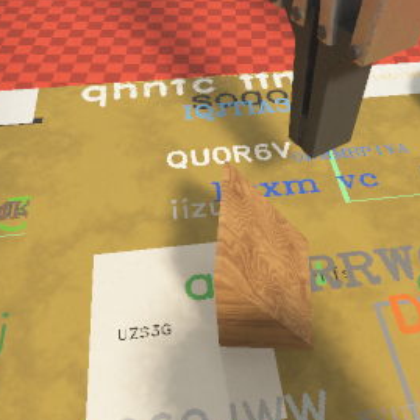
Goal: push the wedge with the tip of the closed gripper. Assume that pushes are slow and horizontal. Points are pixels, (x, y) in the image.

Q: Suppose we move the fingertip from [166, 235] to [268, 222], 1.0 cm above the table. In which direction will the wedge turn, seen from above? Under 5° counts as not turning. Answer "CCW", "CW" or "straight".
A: CW
